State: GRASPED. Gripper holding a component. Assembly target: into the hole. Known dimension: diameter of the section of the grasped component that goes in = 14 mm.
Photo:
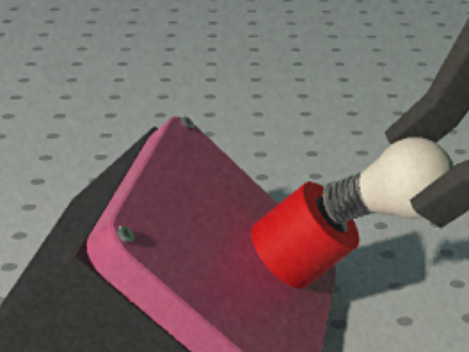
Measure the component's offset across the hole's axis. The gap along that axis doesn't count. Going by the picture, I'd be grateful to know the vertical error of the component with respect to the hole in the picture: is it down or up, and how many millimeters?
Up, 2.6 mm
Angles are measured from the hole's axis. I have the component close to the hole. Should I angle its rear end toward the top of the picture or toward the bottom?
Top
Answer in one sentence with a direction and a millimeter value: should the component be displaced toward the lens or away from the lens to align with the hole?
It should be displaced 5.7 mm away from the lens.
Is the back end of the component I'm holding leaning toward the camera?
Yes.
